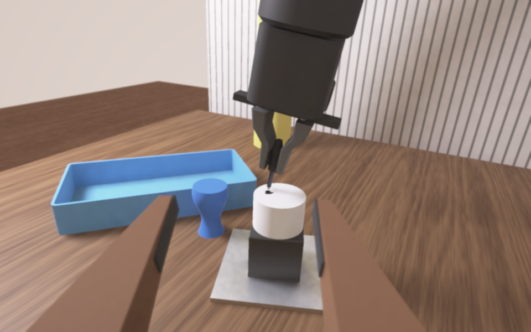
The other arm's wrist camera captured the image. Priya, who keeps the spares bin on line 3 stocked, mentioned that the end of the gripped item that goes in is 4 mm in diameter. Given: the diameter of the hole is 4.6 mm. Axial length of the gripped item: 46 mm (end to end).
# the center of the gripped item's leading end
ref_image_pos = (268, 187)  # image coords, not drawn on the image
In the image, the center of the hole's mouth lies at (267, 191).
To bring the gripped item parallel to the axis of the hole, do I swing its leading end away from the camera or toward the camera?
toward
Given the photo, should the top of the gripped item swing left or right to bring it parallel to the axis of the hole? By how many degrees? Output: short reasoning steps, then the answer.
Leading end at (268, 187)
30 mm back along its center line: (275, 157)
If it were straight, that would be at (270, 155)
The difference has a component of 5.3 px right
At about 1.19 px/mm, that's 5.3 / 1.19 = 4.5 mm
Its top leans asin(4.5 / 30) = 9° that way, so its leading end points left
Answer: left, 9°
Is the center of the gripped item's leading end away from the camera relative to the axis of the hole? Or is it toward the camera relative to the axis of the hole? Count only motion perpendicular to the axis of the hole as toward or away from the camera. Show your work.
Leading end at (268, 187), hole at (267, 191)
Gap along the axis ≈ 2.1 mm
Pushed straight in, it lands at (268, 189)
Its miss has a component of 2.4 px away from the camera
Scale that way ≈ 0.53 px/mm
Offset = 2.4 / 0.53 = 4.5 mm
Answer: away
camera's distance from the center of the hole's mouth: 28.8 cm
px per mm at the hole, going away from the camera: 0.5
